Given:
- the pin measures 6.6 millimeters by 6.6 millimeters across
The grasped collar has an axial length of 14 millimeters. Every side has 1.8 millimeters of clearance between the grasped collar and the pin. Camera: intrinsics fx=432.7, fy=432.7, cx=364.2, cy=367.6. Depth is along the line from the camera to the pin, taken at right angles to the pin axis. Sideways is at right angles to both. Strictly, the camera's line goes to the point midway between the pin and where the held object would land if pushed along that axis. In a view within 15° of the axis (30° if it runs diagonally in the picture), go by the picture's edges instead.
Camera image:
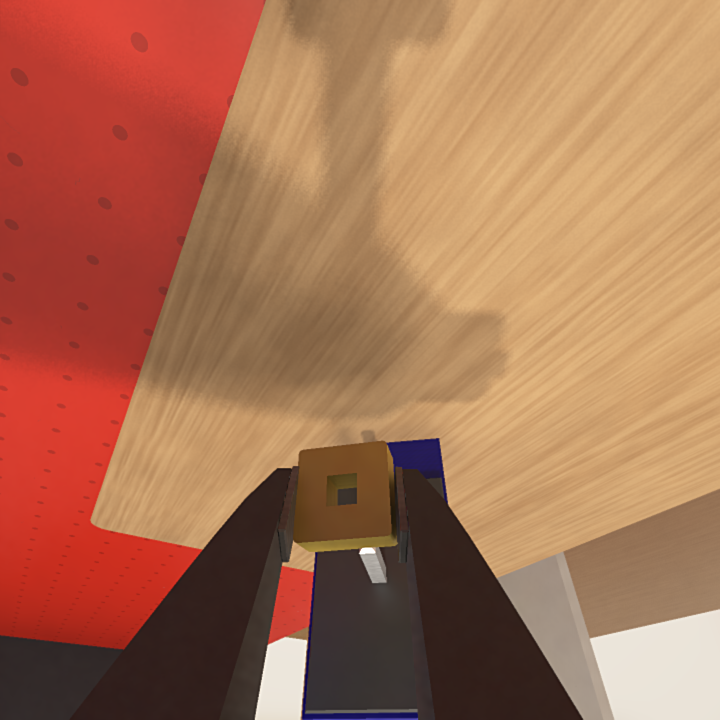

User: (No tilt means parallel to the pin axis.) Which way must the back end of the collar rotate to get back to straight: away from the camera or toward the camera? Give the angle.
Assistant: Away from the camera, 6.9°
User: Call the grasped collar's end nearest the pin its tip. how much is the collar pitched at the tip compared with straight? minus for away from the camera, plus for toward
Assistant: -6.9°
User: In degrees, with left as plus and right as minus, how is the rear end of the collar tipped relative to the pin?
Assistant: +6.2°
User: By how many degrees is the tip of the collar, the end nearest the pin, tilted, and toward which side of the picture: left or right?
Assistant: 6.2° to the right
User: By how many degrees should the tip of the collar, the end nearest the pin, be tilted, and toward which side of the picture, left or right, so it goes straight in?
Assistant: 6.2° to the left
